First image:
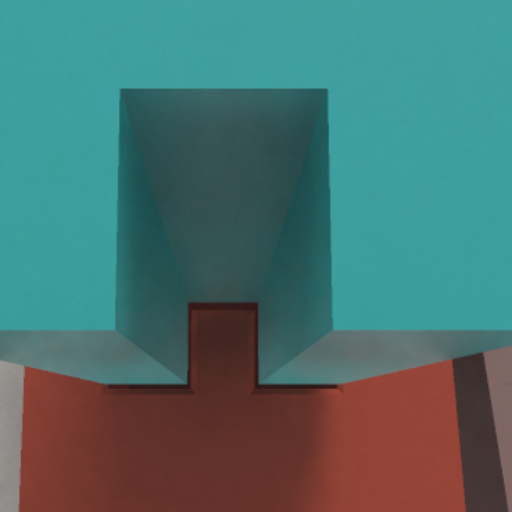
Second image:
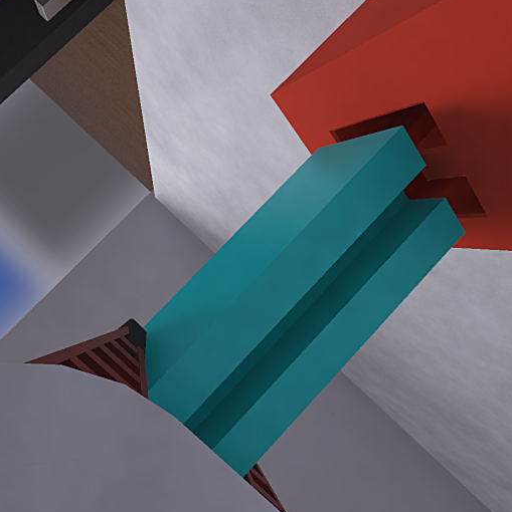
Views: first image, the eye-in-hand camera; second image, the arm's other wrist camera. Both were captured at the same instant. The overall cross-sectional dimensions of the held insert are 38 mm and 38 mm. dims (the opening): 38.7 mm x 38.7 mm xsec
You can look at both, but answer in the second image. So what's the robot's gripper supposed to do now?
It's lined up and straight, so push it straight in.
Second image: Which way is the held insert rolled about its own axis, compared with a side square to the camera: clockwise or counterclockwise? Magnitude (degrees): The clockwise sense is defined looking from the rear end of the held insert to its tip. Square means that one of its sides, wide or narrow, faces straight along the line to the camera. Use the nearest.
clockwise, 28°
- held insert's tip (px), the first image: (223, 267)
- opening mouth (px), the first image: (222, 273)
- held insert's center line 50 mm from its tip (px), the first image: (223, 222)
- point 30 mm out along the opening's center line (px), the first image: (222, 251)
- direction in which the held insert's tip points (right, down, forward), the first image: [0.00, 0.24, 0.97]
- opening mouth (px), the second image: (402, 170)
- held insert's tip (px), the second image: (386, 187)
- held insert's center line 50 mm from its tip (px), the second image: (279, 299)
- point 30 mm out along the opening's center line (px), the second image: (339, 236)
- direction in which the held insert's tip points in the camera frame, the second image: [0.69, -0.72, 0.10]
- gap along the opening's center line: 7.5 mm
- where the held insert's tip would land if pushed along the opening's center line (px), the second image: (401, 170)
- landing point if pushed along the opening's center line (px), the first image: (223, 272)
